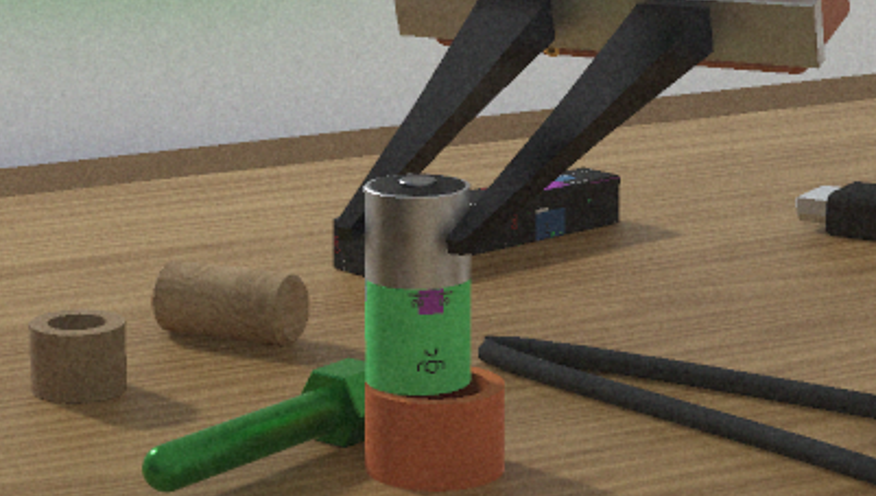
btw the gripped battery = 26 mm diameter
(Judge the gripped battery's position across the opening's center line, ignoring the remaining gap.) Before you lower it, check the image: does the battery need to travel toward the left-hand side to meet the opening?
No
